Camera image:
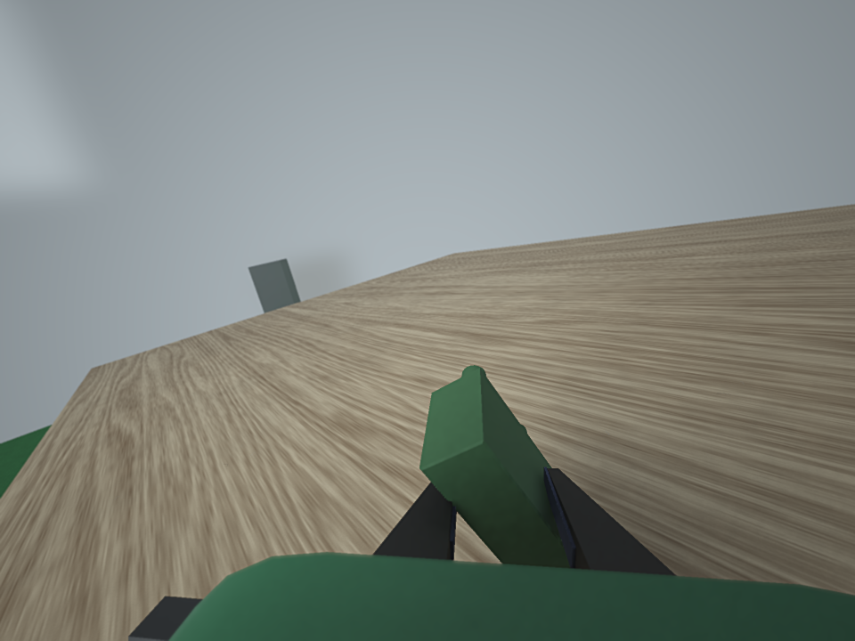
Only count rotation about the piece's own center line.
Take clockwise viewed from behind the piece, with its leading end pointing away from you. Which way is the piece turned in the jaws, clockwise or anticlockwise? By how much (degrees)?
31.6° anticlockwise
